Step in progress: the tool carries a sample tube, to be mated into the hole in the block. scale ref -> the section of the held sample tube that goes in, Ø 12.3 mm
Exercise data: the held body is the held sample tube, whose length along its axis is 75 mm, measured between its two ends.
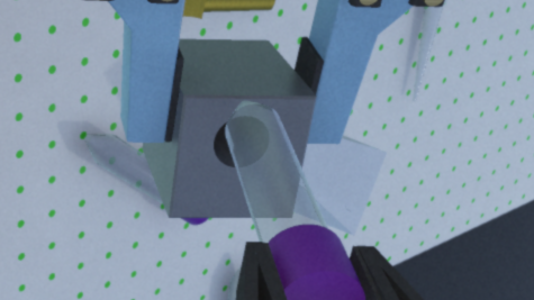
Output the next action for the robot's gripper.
Swing the sample tube's back end 4.3° right and 4.2° up in the image, pivoting on its tip. Move the sample tube 1.7 mm right and 11.1 mm down in the image. Then guide it straight in.
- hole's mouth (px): (241, 142)
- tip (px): (244, 106)
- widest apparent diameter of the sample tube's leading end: 14 px
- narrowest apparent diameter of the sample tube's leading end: 12 px
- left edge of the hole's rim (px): (213, 142)
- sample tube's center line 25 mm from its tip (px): (264, 159)
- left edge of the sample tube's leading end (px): (238, 106)
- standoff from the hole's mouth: 4.7 mm
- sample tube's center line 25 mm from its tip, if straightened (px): (275, 152)
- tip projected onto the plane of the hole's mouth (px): (239, 98)
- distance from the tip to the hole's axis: 11.2 mm
